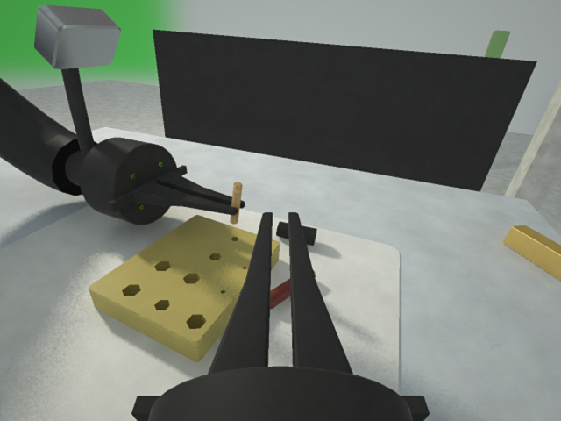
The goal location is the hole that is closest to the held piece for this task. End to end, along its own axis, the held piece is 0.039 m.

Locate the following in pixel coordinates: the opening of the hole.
(234, 239)
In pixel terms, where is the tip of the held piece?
(233, 222)
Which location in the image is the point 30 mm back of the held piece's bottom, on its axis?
(237, 192)
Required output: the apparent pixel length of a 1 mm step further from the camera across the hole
0.6
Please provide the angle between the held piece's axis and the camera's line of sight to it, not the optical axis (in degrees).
59 degrees
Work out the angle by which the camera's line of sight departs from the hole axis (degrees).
55 degrees
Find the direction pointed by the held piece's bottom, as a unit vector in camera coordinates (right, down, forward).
[-0.17, 0.87, 0.47]
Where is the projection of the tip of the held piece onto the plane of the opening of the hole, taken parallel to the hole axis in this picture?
(234, 241)
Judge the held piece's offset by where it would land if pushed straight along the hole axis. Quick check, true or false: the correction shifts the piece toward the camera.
False
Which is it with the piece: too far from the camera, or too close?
Too close to the camera, 3.4 mm.
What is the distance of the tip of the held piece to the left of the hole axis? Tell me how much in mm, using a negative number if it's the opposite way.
0.9
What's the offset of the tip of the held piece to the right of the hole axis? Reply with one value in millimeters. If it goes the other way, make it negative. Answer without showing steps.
-0.9
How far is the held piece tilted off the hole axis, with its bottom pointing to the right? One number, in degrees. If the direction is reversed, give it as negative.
-6
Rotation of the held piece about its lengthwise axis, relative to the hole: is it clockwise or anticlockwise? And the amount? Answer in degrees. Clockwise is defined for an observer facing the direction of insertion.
Hard to tell from this view: somewhere between 26 degrees clockwise and 26 degrees anticlockwise. A closer look or another angle would help.
